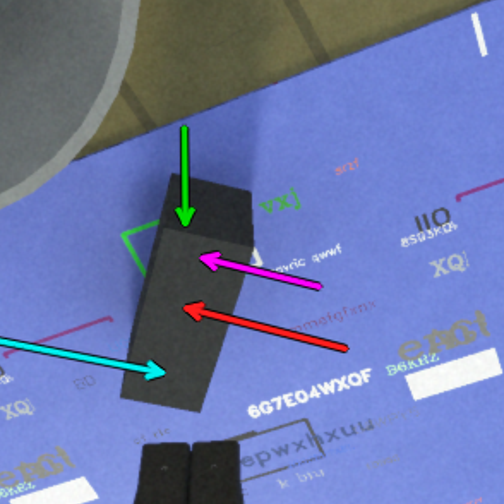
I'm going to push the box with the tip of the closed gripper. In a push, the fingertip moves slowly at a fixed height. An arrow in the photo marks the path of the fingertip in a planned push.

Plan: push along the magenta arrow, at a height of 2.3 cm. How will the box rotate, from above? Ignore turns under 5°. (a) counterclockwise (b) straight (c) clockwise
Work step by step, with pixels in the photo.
The push goes from [318, 286] to [203, 258].
In the photo, it goes mostly left.
The center of mass is at [185, 294]. Projected to the push's height, it's at [184, 306].
The push's line passes above the center of mass.
Pushing left, above the center of mass, turns it counterclockwise.
Answer: a
